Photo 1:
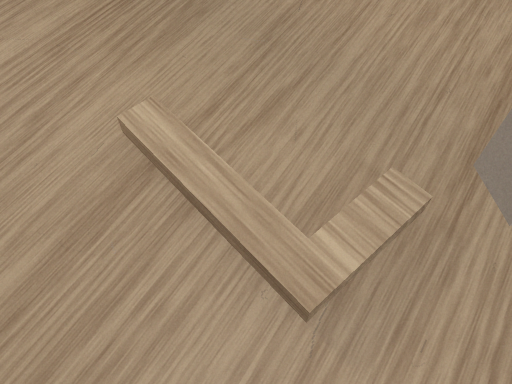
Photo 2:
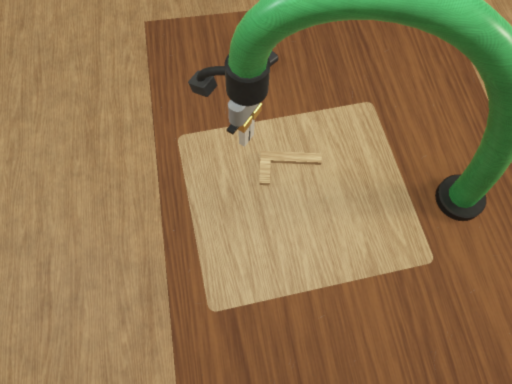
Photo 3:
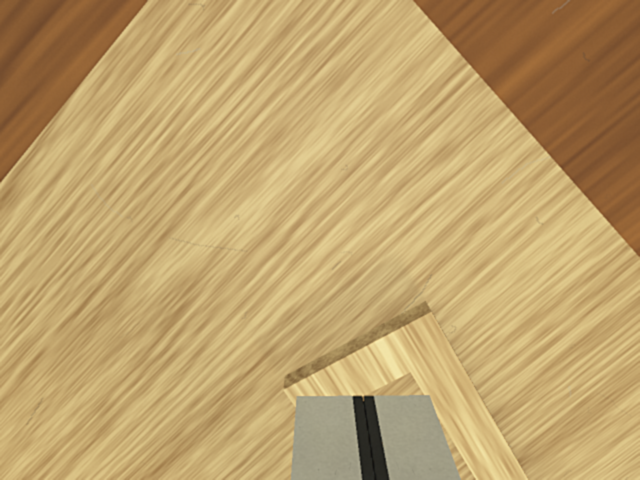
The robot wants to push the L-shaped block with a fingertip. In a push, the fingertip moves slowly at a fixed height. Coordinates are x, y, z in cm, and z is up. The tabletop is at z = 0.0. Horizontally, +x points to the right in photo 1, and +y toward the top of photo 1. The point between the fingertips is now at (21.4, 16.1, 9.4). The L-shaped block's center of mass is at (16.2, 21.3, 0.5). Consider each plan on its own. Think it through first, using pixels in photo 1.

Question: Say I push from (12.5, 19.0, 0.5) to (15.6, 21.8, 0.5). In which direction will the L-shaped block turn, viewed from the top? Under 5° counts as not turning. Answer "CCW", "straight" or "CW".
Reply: Center of mass: (262, 202)
Path: (166, 253) to (247, 192)
Looking along the push, its line passes 0.8 cm left of the center of mass.
Pushing on the left turns it clockwise.
Answer: CW

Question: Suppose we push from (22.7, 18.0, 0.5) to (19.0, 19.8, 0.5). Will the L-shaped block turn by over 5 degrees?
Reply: Center of mass: (262, 202)
Path: (440, 278) to (333, 234)
The line of the push goes through the center of mass.
That leaves almost no lever to turn it.
Answer: No
